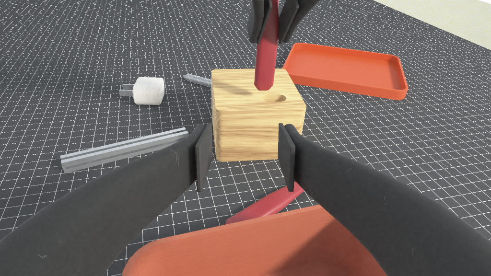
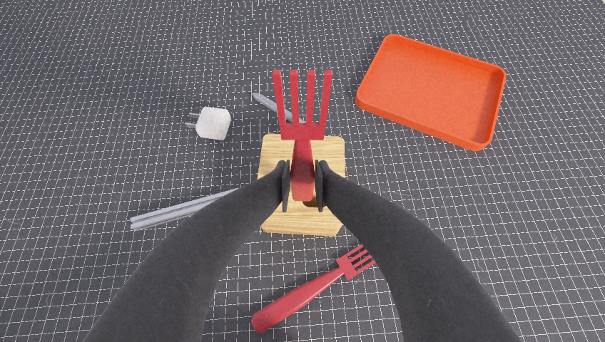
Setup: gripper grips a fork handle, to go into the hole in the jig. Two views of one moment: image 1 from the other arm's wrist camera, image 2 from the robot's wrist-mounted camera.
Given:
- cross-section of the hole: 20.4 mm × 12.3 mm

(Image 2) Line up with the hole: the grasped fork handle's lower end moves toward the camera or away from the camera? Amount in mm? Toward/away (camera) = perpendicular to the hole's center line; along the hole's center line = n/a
Away, 2 mm

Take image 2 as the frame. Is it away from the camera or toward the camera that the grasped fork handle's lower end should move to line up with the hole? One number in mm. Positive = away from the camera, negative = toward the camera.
2

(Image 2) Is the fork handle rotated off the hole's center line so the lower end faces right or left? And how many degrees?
Left, 1 degree

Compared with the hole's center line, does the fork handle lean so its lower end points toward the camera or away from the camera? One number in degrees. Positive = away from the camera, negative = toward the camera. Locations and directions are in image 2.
-1

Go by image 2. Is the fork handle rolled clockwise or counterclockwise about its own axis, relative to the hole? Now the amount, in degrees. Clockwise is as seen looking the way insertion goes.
Counterclockwise, 3 degrees

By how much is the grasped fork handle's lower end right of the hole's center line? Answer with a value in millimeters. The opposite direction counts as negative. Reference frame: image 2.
-10

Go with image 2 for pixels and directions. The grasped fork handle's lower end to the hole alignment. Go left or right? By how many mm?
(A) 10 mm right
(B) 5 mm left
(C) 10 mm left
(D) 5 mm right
A
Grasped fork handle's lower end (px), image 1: x=263, y=89
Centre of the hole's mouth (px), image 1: x=273, y=97
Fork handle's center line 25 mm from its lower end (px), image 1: x=266, y=58
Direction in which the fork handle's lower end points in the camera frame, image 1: [-0.05, 0.83, 0.56]
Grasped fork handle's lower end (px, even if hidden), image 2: x=302, y=198
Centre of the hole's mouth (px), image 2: x=315, y=199
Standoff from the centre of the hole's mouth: 9 mm
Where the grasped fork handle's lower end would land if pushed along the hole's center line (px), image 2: x=302, y=202
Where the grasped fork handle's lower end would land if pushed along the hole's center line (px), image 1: x=262, y=99
